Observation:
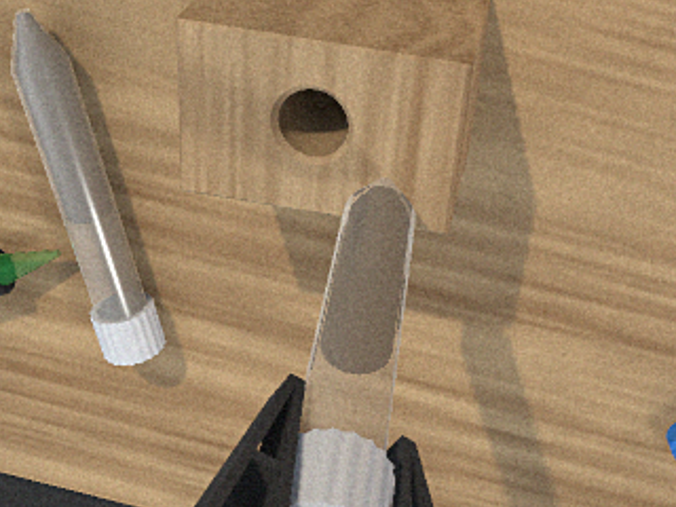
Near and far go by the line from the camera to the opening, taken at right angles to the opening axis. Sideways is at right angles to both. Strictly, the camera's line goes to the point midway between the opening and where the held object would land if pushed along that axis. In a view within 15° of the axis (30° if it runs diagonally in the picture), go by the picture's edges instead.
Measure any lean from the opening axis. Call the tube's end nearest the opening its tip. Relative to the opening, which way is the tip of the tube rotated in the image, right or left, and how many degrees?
Left, 5 degrees

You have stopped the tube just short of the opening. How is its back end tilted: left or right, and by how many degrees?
Right, 5°

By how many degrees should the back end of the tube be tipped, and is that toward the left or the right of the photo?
5°, toward the left.

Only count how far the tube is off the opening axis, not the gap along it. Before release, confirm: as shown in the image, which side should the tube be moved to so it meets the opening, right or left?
Left

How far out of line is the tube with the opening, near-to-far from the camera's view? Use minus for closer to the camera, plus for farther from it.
+3.0 mm

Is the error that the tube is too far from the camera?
Yes

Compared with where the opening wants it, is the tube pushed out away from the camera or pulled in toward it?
Pushed out
